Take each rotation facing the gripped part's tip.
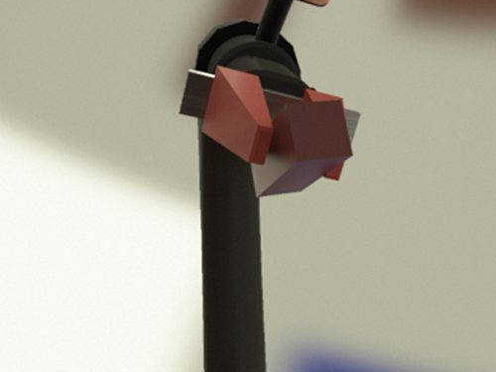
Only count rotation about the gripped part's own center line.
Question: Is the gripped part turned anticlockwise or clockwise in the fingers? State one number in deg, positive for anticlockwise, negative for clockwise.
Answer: +18
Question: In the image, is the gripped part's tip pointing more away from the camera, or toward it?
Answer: Toward
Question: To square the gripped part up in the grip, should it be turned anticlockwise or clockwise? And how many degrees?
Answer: 18° clockwise
